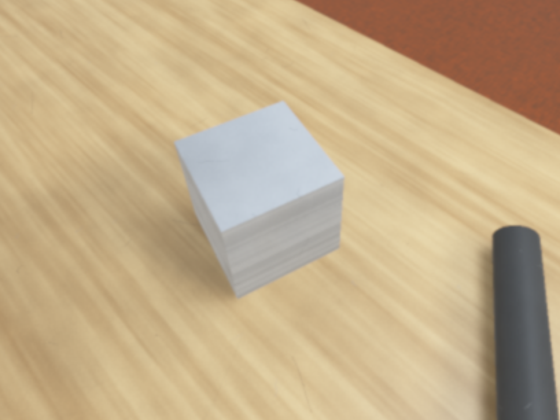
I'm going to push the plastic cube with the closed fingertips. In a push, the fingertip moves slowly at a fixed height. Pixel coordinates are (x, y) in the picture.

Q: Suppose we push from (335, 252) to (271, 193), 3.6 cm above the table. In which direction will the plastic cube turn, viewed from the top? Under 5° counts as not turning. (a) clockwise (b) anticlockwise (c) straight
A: c
